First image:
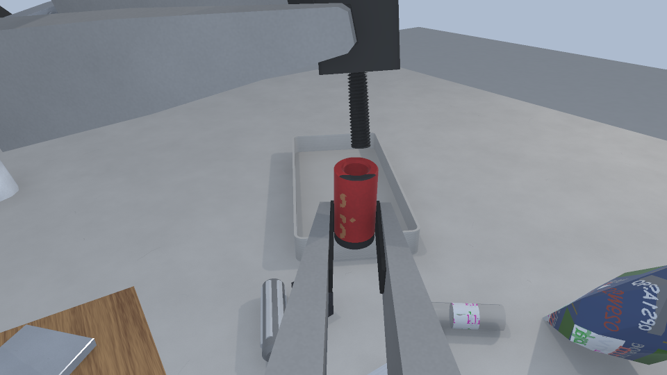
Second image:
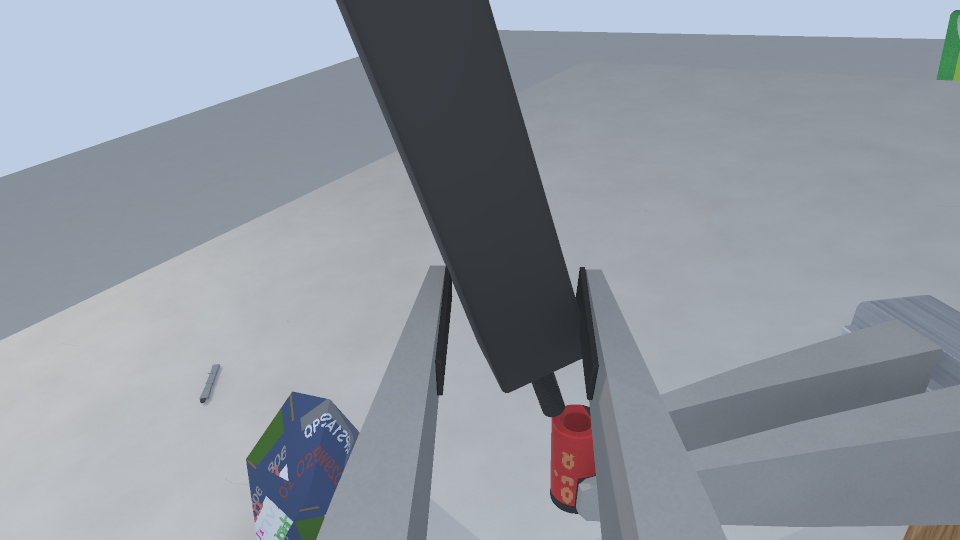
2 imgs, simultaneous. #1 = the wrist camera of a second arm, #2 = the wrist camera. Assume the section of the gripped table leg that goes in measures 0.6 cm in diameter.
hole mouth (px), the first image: (356, 167)
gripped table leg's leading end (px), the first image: (360, 146)
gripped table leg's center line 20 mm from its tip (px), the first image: (357, 77)
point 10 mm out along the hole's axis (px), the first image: (356, 137)
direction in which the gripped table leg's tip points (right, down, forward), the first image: [0.07, 0.95, 0.30]
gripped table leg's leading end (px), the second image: (553, 408)
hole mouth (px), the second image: (577, 420)
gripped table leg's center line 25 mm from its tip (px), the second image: (528, 336)
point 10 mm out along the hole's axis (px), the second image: (578, 388)
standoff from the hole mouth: 3.8 mm
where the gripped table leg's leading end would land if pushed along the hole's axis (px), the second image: (553, 420)
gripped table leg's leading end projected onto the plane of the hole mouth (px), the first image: (360, 157)
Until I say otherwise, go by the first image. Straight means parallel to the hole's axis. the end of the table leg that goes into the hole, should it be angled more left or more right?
left
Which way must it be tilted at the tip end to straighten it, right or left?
left
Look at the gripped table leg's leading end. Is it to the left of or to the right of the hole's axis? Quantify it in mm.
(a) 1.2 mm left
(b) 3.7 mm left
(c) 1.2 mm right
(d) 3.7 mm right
c
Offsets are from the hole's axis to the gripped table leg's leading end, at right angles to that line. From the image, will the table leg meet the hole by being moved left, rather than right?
Yes
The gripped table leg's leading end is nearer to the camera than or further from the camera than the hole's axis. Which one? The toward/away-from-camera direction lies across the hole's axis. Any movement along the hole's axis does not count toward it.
further
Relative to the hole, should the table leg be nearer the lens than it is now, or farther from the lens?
Nearer
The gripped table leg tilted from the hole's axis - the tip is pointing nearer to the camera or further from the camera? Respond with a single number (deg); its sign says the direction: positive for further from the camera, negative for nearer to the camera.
-16
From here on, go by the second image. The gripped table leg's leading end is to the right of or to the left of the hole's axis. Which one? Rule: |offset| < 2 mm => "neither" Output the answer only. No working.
left
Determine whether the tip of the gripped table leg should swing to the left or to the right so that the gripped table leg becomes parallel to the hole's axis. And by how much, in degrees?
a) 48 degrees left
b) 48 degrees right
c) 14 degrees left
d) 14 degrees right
c
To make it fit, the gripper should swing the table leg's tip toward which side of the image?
Left
